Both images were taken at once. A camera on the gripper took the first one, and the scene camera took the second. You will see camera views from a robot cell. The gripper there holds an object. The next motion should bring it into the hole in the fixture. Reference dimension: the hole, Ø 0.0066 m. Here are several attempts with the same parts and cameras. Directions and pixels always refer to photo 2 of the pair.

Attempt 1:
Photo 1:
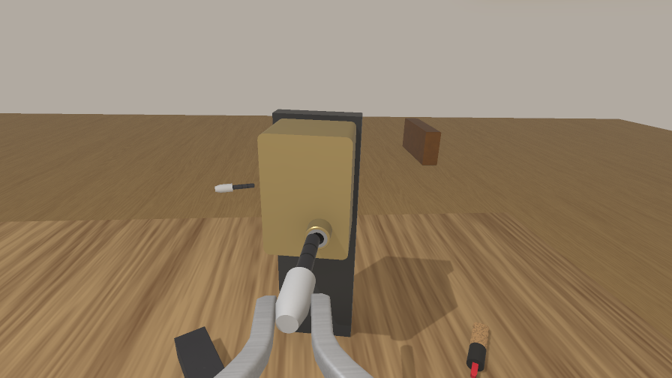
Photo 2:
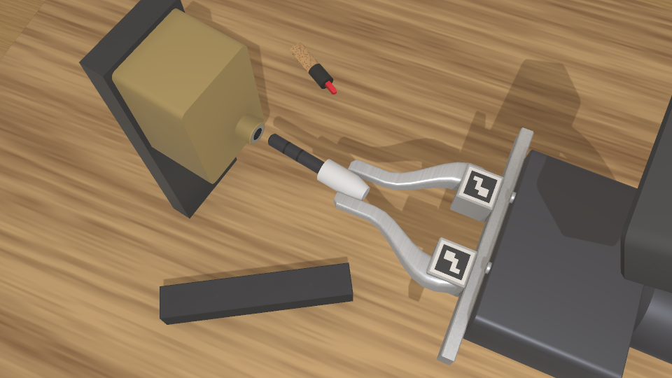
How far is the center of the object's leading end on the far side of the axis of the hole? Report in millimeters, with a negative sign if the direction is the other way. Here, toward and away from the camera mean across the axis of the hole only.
-4.6

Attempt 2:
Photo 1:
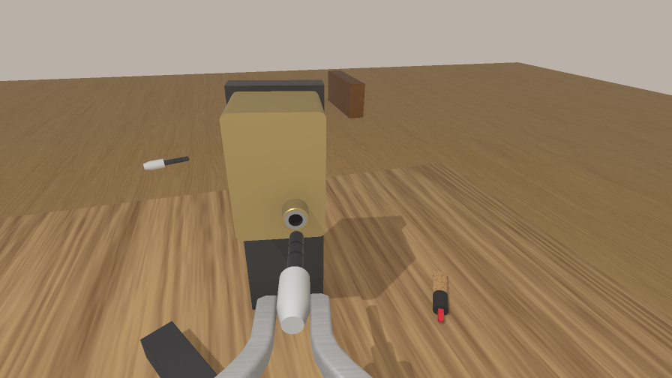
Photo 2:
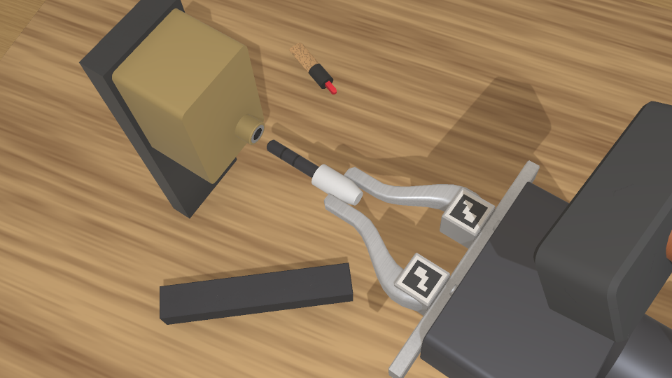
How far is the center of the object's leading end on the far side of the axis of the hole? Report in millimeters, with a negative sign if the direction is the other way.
4.0

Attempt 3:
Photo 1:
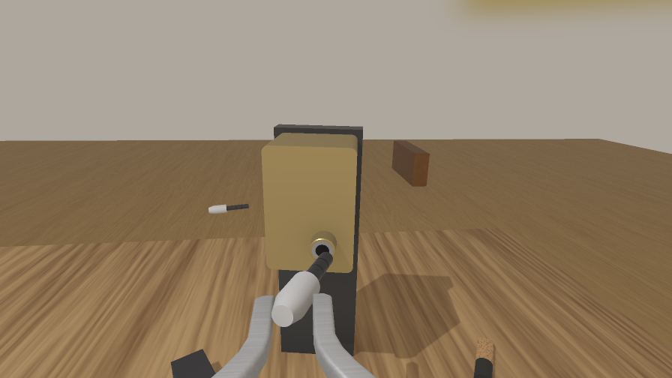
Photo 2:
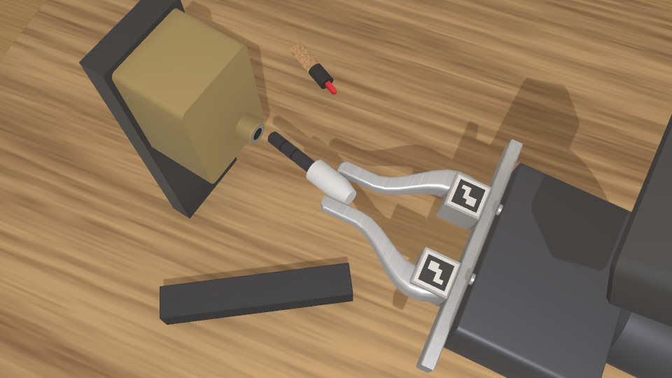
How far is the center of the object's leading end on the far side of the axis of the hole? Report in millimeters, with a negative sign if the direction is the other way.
1.1

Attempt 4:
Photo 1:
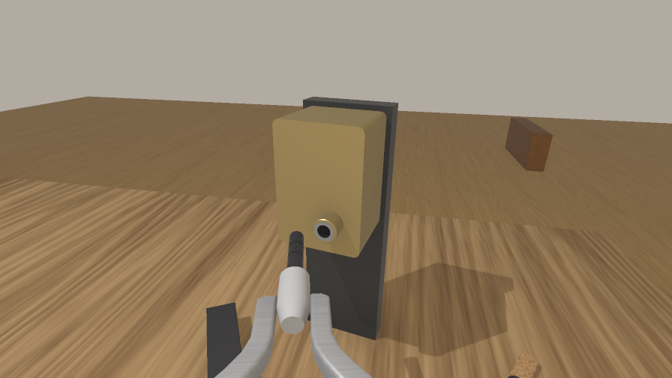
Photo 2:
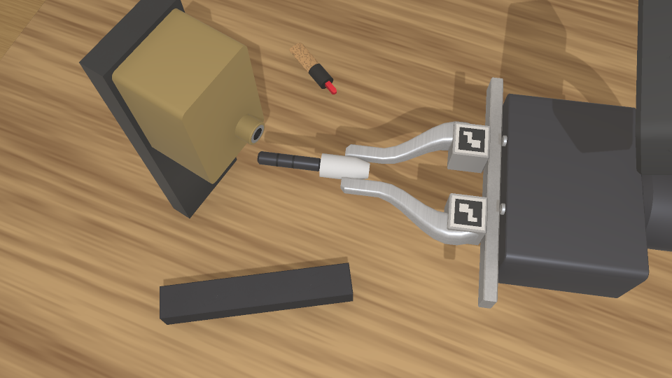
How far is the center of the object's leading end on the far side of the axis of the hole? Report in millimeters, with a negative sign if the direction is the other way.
-3.1

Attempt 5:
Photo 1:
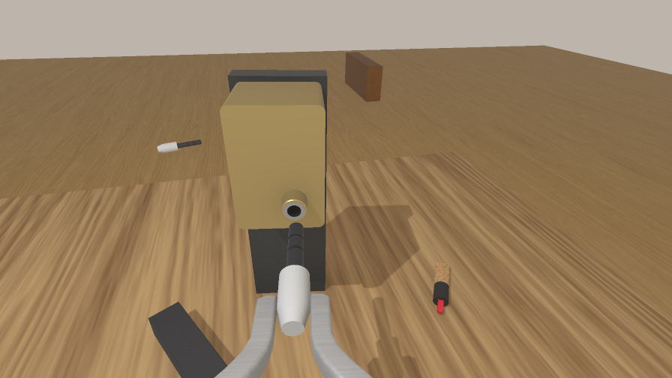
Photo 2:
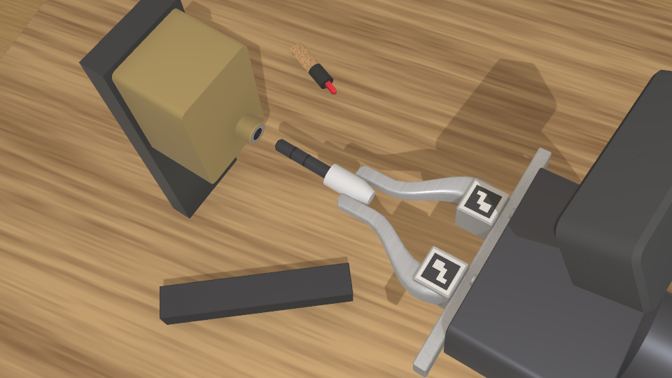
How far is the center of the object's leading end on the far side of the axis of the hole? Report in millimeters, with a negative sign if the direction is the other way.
1.2
